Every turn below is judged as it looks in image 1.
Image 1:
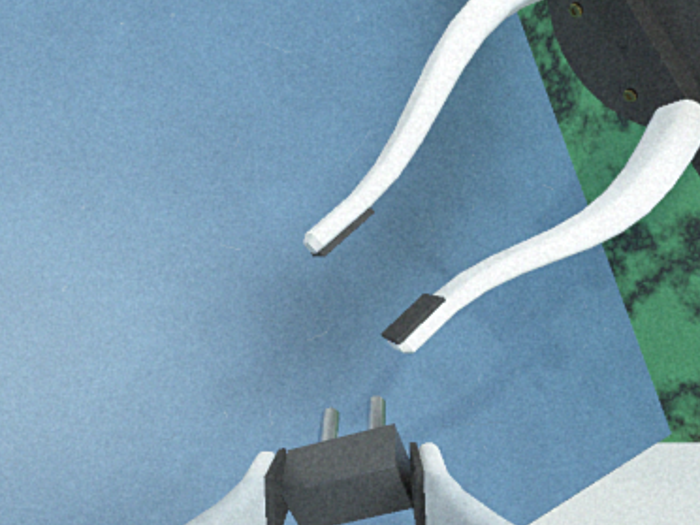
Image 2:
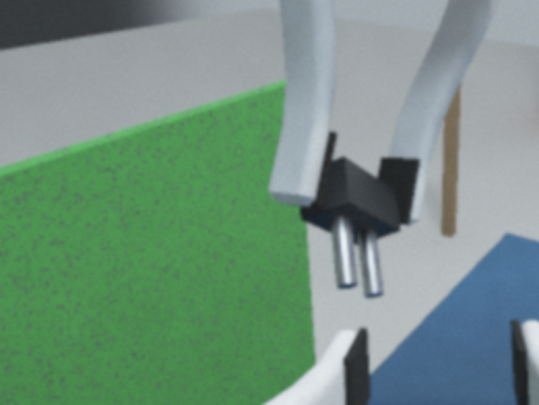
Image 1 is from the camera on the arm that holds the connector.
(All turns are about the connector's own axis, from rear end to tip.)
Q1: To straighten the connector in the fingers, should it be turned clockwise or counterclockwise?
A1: clockwise
